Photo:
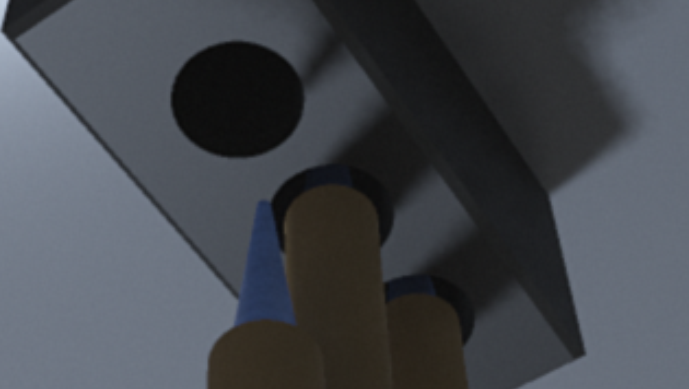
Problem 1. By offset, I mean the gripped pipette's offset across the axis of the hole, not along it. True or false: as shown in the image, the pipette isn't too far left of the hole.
True
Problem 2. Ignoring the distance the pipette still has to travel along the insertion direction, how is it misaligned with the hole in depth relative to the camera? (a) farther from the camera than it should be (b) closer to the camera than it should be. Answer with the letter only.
a
